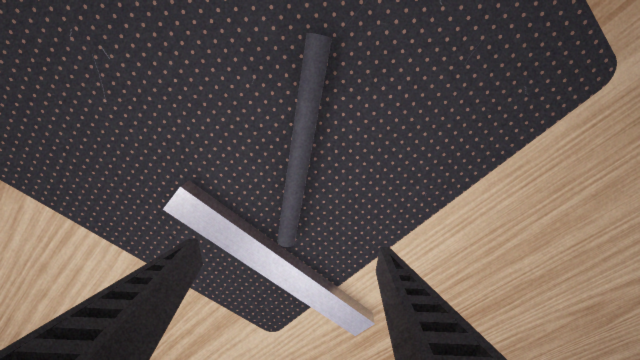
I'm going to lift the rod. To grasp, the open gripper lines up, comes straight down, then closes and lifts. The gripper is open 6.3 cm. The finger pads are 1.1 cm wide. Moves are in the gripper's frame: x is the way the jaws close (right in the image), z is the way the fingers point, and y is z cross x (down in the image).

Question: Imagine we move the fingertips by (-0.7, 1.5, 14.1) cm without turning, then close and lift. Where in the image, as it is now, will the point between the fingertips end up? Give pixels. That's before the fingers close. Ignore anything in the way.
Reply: (302, 161)

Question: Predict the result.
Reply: It's held firmly, and lifts cleanly.
